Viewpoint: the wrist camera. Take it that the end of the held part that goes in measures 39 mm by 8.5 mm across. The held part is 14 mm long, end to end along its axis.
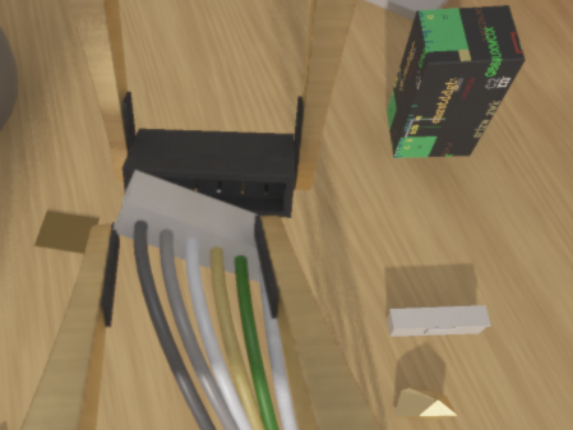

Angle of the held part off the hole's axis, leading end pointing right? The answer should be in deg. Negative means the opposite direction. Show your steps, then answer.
Leading end at (204,210)
10 mm back along its center line: (204,235)
If it were straight, that would be at (200,235)
The difference has a component of 4.2 px right
At about 4.37 px/mm, that's 4.2 / 4.37 = 1.0 mm
Its rear end leans asin(1.0 / 10) = 6° that way, so its leading end points left
=> -6
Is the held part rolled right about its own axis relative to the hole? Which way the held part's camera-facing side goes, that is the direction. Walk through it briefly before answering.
Across its leading end, its midline runs from (129,183) to (276,236)
Matched to the hole, that would run from (125,210) to (285,210)
So it's rolled about 24° right
=> Yes
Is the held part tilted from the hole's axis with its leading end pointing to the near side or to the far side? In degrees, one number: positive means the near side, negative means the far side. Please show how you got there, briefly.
If it were straight, the held part would be seen about 36° from end-on
It's seen about 36° from end-on
Its rear end leans 36 - 36 = 0°
=> 0
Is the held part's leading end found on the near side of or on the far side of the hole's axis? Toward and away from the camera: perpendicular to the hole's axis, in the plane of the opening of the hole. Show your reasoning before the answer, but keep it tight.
Leading end at (204,210), hole at (206,193)
Gap along the axis ≈ 8.3 mm
Pushed straight in, it lands at (208,191)
Its miss has a component of 2.3 px to the near side
Scale that way ≈ 3.24 px/mm
Offset = 2.3 / 3.24 = 0.7 mm
=> Near side
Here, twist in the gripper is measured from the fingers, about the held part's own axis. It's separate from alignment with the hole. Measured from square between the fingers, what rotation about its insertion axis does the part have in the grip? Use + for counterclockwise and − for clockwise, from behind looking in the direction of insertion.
-25°
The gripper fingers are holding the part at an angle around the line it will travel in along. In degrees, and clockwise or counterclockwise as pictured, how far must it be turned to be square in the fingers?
25 degrees, counterclockwise
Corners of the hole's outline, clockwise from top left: (130,175), (285,182), (283,211), (133,203)
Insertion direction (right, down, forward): [0.14, -0.56, 0.82]
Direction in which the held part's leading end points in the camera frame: [0.04, -0.56, 0.83]
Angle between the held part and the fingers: 4°
